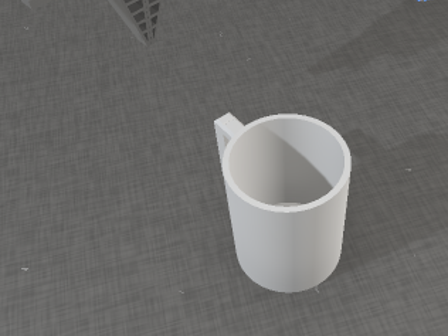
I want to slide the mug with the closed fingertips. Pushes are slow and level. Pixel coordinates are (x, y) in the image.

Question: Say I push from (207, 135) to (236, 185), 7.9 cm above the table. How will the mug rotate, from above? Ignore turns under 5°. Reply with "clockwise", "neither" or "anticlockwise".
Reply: anticlockwise
